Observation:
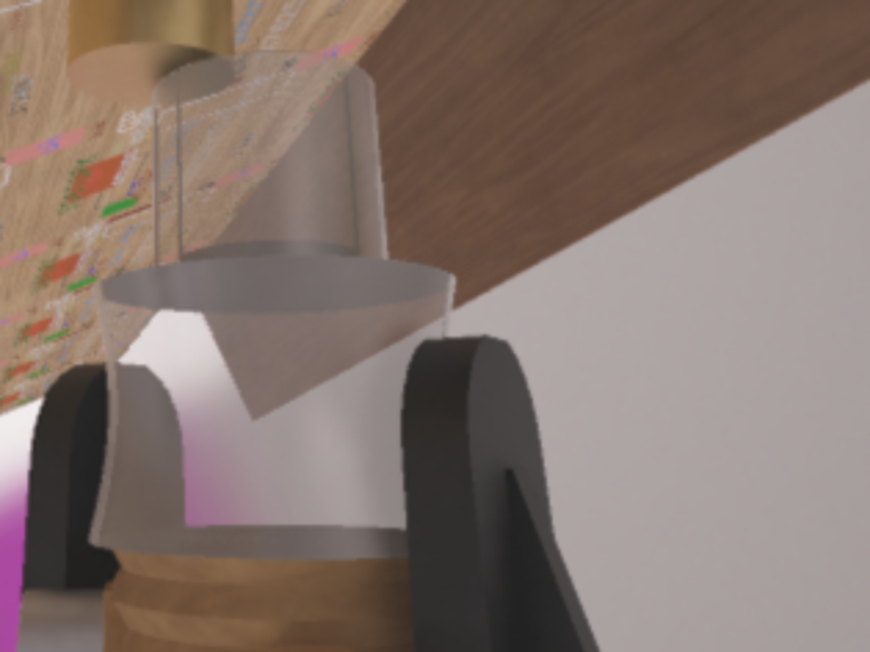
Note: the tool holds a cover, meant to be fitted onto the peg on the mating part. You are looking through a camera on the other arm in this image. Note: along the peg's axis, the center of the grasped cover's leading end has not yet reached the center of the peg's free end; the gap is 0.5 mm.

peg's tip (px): [151, 76]
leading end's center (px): [261, 92]
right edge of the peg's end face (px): [235, 74]
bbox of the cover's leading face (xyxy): [152, 48, 373, 127]
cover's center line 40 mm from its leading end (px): [284, 633]
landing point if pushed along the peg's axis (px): [261, 86]
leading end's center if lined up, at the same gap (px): [151, 82]
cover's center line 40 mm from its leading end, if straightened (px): [281, 633]

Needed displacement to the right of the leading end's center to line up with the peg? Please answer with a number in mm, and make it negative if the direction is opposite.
-8.9

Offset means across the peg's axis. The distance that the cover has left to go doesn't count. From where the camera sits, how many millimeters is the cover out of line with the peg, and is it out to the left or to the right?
8.9 mm, to the right

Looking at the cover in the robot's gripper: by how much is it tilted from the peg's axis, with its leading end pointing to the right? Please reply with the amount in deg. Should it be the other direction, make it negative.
0

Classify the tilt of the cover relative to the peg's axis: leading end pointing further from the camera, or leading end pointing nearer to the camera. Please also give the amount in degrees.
0°

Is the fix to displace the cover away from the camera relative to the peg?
No

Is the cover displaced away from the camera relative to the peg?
Yes
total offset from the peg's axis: 9.3 mm
